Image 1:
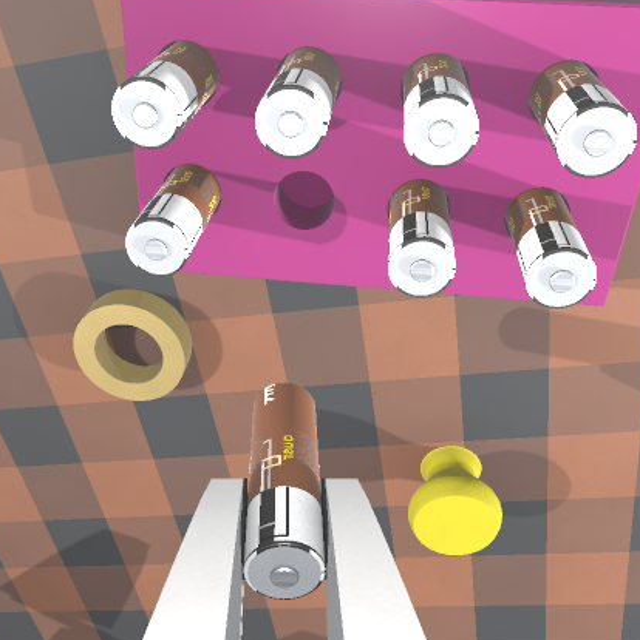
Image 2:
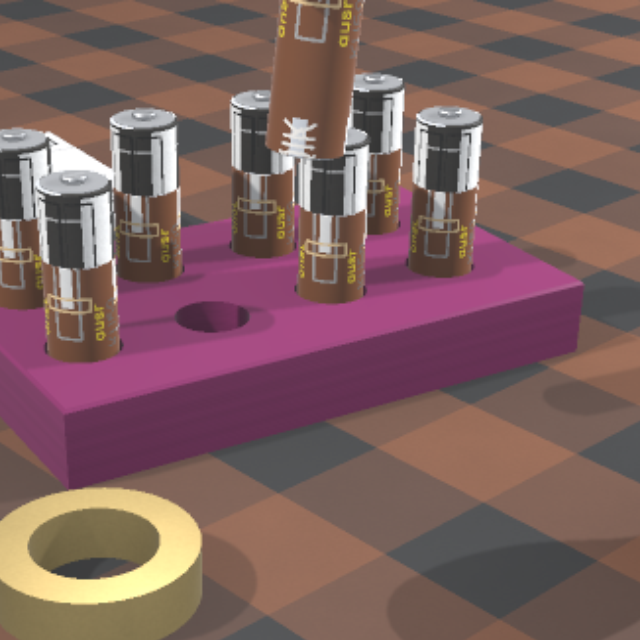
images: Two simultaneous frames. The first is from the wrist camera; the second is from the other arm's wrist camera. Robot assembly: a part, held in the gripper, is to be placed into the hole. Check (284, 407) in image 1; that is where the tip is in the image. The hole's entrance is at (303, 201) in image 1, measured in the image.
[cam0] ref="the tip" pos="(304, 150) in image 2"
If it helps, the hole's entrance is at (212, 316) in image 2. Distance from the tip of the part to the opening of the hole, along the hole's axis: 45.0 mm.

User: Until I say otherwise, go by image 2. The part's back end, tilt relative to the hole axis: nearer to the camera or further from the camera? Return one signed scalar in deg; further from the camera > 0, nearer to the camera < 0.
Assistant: 5
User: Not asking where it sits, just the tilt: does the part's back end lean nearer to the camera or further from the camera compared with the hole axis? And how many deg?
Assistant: Further, 5°
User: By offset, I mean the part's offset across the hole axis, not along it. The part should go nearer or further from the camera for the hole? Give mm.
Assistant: Further, 27 mm.
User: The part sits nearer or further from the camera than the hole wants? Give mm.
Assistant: Nearer, 27 mm.
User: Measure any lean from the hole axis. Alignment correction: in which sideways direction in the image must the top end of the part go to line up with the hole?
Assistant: Left
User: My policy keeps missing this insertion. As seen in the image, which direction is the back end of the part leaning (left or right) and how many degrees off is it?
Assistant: Right, 6 degrees
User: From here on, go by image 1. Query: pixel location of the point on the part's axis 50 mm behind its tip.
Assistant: (284, 573)
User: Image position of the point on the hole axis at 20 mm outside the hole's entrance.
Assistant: (294, 232)
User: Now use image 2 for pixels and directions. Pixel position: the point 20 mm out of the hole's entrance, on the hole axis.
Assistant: (211, 225)
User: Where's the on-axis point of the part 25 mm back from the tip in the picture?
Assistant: (321, 6)
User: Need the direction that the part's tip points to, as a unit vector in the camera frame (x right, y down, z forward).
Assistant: [-0.11, 0.90, 0.42]
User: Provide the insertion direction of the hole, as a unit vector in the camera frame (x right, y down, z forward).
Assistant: [-0.02, 0.86, 0.51]
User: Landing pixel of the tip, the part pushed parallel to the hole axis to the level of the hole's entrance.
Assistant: (300, 375)
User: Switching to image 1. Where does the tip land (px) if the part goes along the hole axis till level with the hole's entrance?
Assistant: (305, 312)
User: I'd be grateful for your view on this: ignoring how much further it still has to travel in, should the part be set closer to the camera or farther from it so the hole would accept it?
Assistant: closer
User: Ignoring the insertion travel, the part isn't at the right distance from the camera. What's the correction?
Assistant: Bring it closer to the camera.
